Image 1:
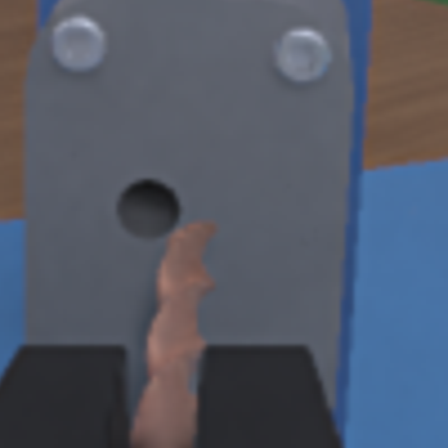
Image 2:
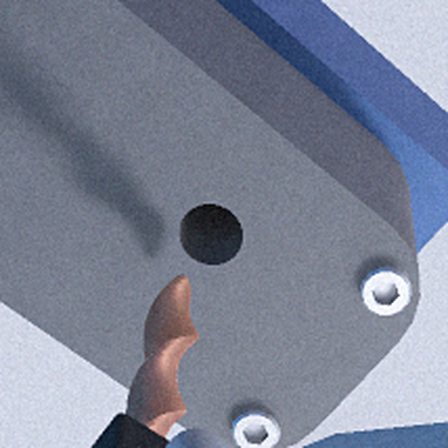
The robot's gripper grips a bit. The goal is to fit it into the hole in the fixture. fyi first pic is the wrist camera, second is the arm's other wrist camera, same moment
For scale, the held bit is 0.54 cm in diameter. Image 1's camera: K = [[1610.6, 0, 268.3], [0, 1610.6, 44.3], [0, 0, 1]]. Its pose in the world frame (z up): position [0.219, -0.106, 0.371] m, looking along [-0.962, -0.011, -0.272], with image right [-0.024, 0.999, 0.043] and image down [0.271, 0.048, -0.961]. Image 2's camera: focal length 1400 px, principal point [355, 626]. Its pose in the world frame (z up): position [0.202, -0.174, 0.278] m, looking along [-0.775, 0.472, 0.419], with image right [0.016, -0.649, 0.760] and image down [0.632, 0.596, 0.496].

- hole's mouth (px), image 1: [148, 209]
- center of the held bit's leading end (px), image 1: [192, 235]
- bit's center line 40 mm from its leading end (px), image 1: [168, 437]
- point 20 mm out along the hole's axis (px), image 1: [127, 290]
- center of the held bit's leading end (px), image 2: [178, 298]
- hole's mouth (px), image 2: [211, 235]
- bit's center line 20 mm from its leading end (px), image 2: [157, 401]
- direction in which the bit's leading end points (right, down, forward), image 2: [0.00, -0.65, 0.76]
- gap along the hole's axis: 6.6 mm
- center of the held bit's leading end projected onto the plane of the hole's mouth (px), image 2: [183, 270]
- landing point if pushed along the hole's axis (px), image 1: [196, 211]

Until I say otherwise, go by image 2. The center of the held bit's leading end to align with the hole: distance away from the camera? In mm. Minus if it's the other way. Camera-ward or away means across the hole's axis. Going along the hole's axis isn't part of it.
-4.5

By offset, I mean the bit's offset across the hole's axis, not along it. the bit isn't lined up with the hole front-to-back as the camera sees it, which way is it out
back, away from the camera

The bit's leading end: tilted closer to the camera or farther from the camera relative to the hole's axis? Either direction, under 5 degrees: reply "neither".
neither

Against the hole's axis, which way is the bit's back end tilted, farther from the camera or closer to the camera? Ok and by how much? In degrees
farther, 1 degree

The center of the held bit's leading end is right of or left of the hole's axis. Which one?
left
